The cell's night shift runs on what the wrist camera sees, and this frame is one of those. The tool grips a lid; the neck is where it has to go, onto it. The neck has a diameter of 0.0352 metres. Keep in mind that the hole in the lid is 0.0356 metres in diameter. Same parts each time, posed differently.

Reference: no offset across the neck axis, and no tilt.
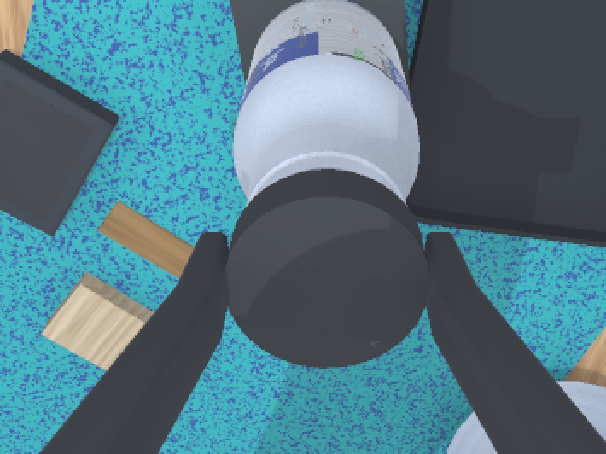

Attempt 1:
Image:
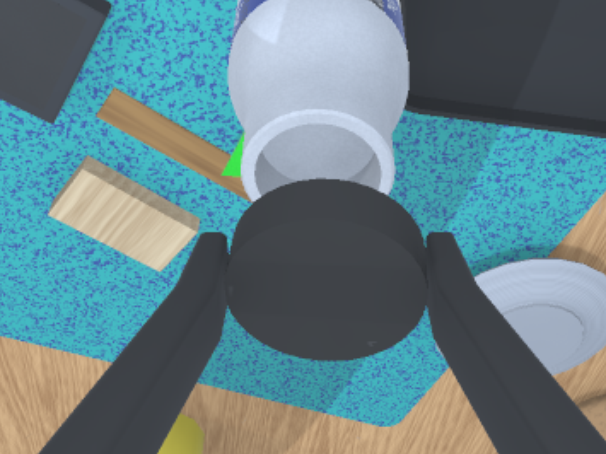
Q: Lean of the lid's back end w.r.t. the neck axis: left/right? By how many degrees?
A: 3° left
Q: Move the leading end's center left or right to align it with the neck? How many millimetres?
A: 2.3 mm left
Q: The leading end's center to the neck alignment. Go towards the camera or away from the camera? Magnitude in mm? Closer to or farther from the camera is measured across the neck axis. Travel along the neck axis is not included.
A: 2.6 mm away

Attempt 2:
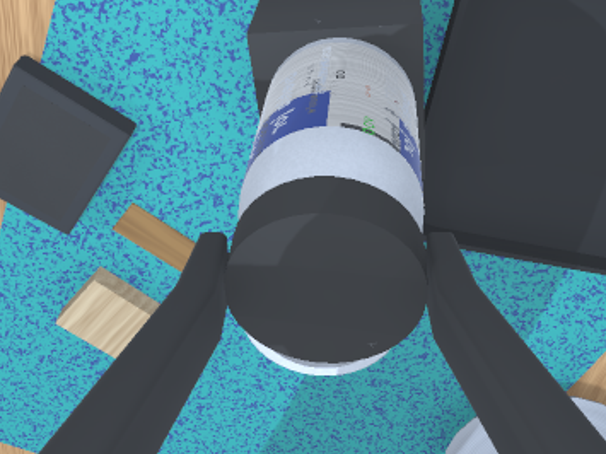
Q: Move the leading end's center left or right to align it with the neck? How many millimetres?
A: 0.3 mm left
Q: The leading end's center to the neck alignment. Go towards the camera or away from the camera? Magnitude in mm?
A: 18.8 mm away

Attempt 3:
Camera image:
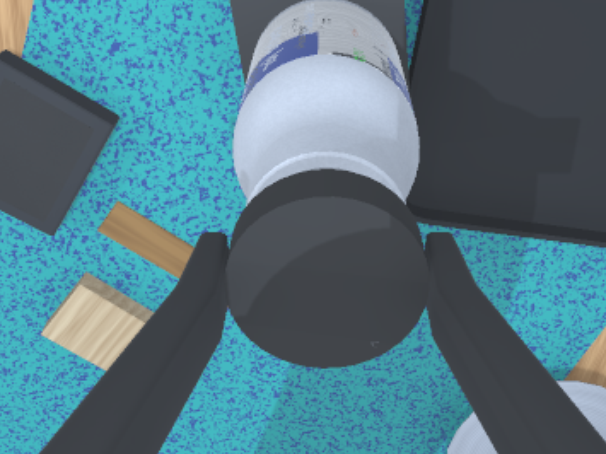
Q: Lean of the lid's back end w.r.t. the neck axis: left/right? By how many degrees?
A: 1° right
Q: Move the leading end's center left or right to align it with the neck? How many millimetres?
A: 0.0 mm
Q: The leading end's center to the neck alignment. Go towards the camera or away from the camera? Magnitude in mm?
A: 0.0 mm

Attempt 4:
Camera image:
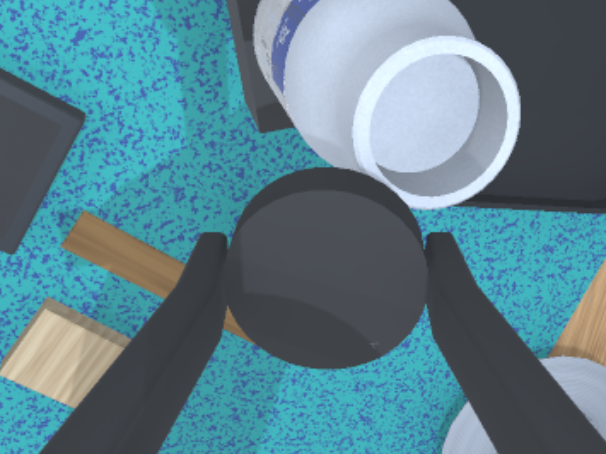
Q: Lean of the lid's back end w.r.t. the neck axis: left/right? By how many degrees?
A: 14° left
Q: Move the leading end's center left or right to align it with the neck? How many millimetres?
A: 23.9 mm right
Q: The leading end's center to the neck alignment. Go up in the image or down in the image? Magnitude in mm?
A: 23.4 mm up
